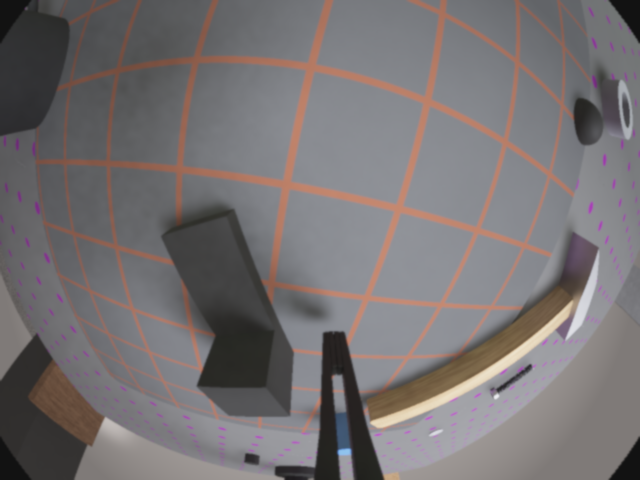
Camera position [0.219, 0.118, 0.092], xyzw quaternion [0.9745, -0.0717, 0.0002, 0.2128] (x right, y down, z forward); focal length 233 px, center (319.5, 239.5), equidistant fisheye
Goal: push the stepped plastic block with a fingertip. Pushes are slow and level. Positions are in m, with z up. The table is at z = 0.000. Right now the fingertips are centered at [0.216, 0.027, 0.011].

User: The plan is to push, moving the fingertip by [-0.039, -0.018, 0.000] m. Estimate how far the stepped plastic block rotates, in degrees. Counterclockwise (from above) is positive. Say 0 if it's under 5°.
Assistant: -23

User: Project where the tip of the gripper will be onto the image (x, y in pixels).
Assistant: [269, 362]

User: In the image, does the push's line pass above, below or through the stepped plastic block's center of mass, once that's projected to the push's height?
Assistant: Below it
